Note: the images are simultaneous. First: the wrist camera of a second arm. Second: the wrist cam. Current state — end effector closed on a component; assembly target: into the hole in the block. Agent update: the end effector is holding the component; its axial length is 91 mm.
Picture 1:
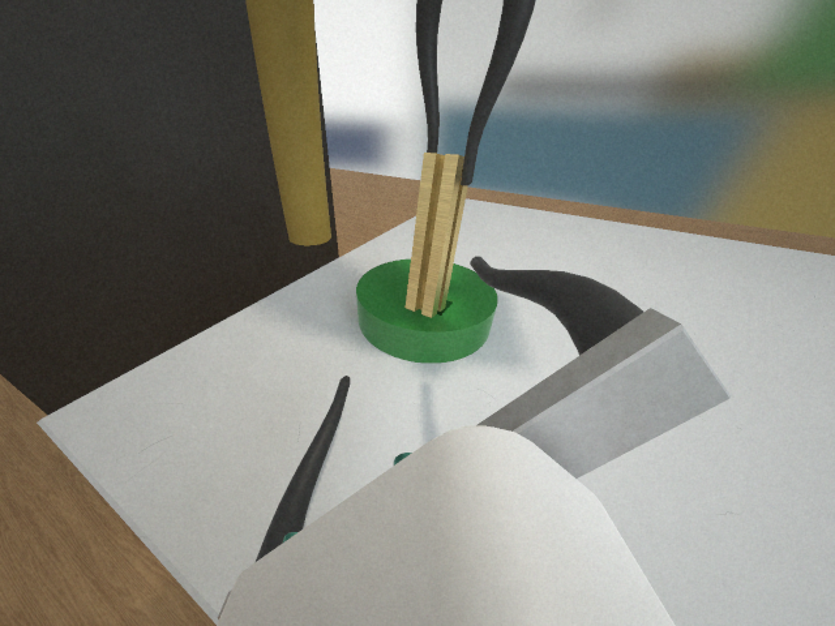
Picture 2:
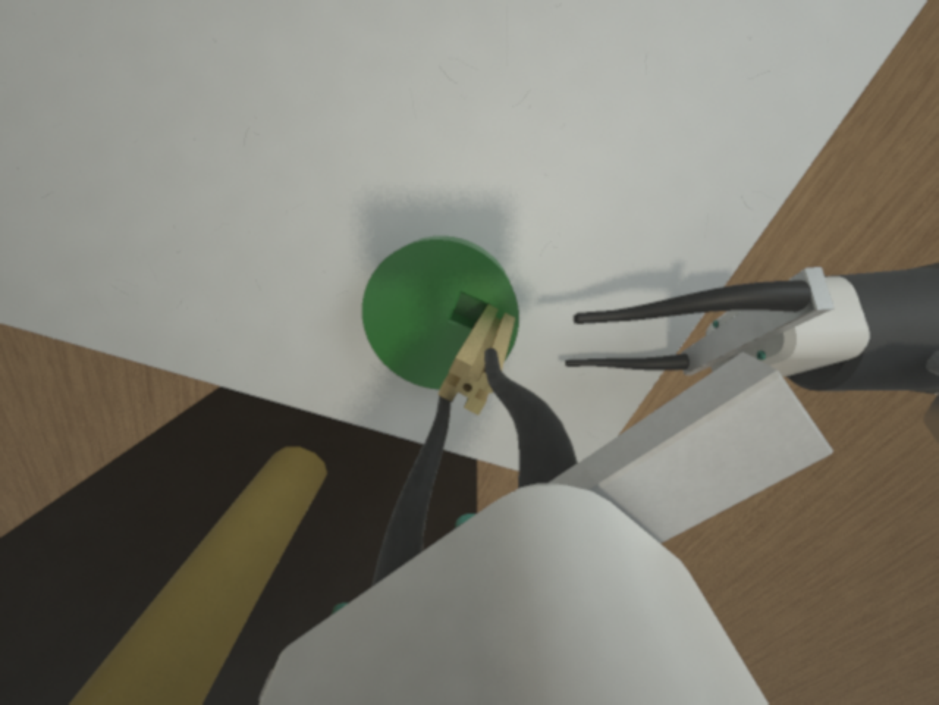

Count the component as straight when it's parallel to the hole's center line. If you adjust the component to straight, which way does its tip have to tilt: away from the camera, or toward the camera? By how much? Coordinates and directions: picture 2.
Toward the camera, 3 degrees
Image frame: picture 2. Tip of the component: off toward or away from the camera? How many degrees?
Away, 3°
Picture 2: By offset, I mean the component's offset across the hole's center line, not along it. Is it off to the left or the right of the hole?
right
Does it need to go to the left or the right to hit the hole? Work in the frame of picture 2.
left
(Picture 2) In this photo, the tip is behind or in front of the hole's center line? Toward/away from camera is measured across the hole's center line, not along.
behind
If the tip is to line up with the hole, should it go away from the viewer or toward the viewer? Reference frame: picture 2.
toward
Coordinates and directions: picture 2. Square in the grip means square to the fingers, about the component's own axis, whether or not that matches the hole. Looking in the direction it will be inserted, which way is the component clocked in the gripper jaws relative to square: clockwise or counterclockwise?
Counterclockwise
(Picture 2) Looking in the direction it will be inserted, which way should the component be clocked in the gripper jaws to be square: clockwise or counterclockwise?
Clockwise
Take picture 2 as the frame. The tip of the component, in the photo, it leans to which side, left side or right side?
right
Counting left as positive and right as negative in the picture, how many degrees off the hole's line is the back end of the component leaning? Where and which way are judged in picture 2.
10°
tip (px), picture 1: [425, 308]
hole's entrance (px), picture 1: [434, 302]
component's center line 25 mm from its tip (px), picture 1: [430, 273]
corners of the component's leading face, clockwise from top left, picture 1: [405, 307], [420, 299], [445, 308], [431, 317]
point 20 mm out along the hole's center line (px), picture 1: [436, 278]
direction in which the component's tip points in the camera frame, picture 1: [-0.11, 0.90, 0.42]
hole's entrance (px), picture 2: [469, 313]
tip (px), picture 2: [495, 323]
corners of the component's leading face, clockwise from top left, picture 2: [488, 304], [515, 317], [501, 342], [475, 329]
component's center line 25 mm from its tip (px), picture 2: [489, 335]
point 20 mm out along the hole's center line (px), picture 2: [468, 322]
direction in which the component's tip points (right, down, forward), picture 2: [0.20, -0.38, 0.90]
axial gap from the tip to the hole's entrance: 6 mm
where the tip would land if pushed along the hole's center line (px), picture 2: [494, 320]
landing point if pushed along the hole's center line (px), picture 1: [424, 315]
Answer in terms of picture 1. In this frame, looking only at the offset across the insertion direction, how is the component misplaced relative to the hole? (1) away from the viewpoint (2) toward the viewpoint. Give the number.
2
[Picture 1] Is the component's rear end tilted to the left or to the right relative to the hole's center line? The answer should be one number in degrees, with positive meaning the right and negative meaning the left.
+3
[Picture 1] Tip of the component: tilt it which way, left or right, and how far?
3° to the right
